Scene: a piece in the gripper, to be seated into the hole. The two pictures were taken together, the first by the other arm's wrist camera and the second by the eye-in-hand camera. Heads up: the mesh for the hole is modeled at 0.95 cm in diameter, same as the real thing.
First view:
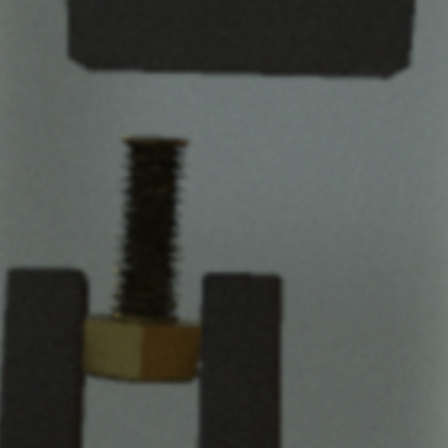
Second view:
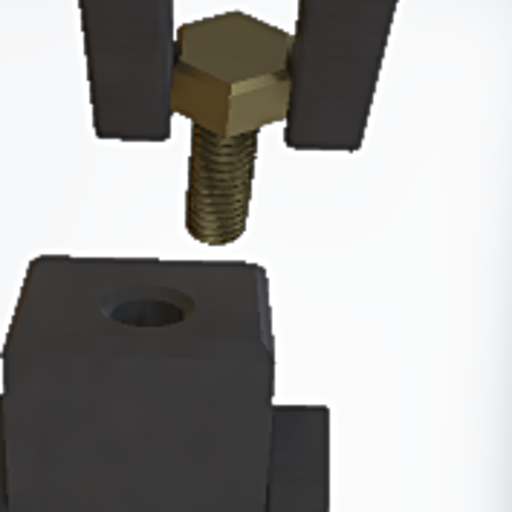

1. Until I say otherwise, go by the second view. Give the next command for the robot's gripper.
Tilt the piece's tail end 23° further from the camera, pivoting on its tip. Move the piece 8.1 mm to the left and 1.2 mm nearer to the camera. Then slide it straight in.
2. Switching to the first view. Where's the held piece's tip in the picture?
(155, 137)
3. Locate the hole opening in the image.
(232, 49)
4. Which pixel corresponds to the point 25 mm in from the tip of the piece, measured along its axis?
(141, 364)
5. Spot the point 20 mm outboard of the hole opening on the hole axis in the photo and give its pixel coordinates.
(227, 222)
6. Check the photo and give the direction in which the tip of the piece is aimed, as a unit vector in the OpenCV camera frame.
[0.06, -1.00, -0.04]
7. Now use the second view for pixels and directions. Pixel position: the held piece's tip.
(215, 224)
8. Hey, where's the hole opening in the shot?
(147, 305)
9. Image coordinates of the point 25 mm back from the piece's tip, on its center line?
(233, 56)
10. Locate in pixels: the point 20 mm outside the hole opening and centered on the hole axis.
(150, 151)
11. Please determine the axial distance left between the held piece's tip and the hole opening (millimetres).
10.6 mm
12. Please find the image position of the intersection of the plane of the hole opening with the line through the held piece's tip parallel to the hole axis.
(211, 303)
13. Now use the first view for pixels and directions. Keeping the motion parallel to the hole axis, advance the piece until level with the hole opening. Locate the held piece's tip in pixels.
(156, 43)
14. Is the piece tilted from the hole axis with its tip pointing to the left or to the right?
right
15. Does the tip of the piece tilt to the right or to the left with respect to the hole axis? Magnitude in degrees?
right, 3°
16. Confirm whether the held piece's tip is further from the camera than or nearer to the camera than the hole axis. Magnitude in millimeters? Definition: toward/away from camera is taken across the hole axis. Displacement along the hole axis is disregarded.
further, 1.5 mm
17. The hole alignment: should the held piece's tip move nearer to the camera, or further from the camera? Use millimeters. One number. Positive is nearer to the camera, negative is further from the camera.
1.5
